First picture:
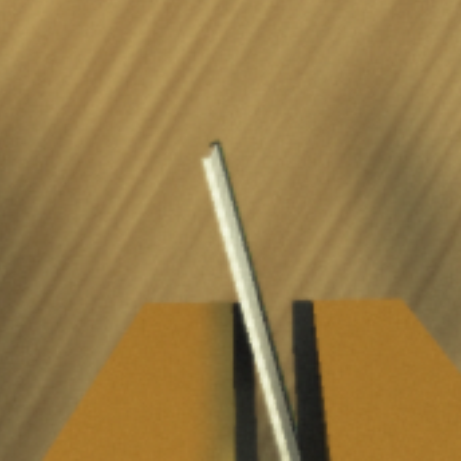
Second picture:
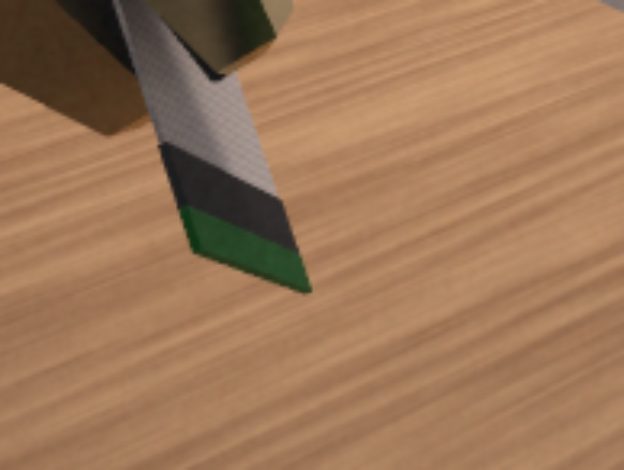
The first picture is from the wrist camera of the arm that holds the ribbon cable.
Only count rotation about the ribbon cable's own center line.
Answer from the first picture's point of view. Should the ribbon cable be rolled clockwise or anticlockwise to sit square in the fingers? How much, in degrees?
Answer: 15° clockwise
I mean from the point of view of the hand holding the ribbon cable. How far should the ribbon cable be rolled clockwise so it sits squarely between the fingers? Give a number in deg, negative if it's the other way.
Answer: 15
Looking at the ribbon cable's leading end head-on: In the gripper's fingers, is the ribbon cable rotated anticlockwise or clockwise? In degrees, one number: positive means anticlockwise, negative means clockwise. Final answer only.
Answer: -15
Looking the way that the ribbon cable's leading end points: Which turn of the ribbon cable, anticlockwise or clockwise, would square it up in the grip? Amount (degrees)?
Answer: 15° clockwise
